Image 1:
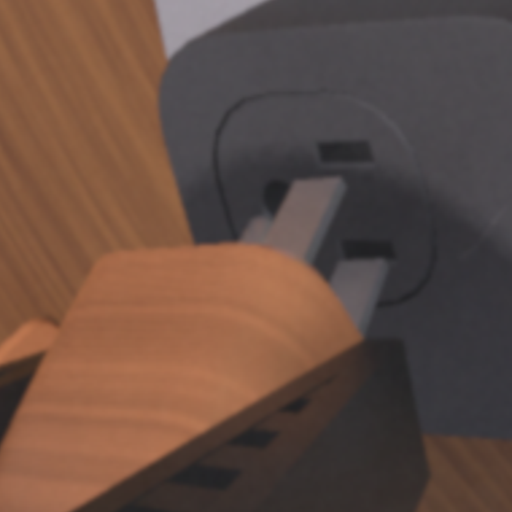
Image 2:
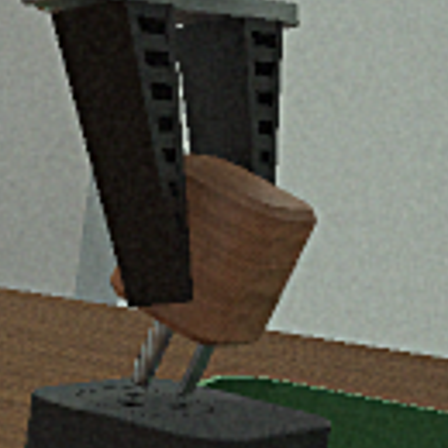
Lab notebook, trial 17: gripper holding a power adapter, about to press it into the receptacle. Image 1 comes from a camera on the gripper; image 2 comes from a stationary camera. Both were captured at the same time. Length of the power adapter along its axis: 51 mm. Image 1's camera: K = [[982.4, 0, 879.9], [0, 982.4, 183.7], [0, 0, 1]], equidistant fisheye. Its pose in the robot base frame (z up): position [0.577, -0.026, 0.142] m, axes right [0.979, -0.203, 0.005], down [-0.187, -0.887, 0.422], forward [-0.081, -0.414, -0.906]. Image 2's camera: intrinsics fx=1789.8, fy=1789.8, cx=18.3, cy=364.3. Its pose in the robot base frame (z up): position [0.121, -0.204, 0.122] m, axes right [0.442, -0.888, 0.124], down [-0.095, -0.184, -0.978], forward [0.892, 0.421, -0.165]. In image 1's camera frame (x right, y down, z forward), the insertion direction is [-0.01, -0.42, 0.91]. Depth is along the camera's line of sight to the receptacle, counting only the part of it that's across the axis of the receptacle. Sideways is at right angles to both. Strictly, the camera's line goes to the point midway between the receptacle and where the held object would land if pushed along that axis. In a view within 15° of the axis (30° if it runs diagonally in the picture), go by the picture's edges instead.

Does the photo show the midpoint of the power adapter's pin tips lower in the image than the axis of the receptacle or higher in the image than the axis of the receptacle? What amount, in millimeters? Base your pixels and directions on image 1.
lower, 0.9 mm

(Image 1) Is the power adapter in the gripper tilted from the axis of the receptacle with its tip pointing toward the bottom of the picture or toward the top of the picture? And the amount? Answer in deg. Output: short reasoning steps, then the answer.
Tip at [307, 226]
20 mm back along its center line: [246, 363]
If it were straight, that would be at [217, 318]
The difference has a component of 53.1 px toward the bottom of the picture
At about 9.79 px/mm, that's 53.1 / 9.79 = 5.4 mm
Its back end leans asin(5.4 / 20) = 16° that way, so its tip points toward the top of the picture
Answer: up, 16 deg

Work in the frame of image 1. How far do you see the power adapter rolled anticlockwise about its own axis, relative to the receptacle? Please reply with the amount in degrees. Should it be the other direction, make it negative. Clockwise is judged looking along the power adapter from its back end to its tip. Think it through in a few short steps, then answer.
Across its tip, its midline runs from [252, 230] to [365, 221]
Matched to the receptacle, that would run from [251, 227] to [367, 224]
So it's rolled about 3° anticlockwise
Answer: 3

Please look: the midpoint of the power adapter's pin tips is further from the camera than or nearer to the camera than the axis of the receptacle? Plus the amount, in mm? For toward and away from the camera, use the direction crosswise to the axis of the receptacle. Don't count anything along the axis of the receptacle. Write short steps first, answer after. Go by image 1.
Image 1: tip at [307, 226], receptacle at [319, 204]
Image 2: tip at [151, 382], receptacle at [145, 402]
Let g be the gap along the axis, d the offset away from image 1's camera, and s the offset downward in image 1
s ≈ 0.9 mm
In image 1 it looks 2.8 mm out along the axis: 0.65 g + 0.76 d = 2.8
In image 2 it looks 4.8 mm out along the axis: 0.98 g - 0.18 d + 0.01 s = 4.8
Solving: g = 4.8 mm, d = -0.4 mm
Answer: nearer, 0.4 mm
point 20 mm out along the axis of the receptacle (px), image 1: [232, 289]
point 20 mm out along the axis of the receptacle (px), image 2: [157, 317]
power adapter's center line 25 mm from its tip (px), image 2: [196, 286]
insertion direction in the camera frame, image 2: [-0.12, 0.98, 0.17]
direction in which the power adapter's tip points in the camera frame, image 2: [-0.38, 0.88, 0.30]
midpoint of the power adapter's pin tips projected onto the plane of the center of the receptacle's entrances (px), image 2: [149, 402]
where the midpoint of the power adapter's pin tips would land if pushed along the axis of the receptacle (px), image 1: [325, 207]
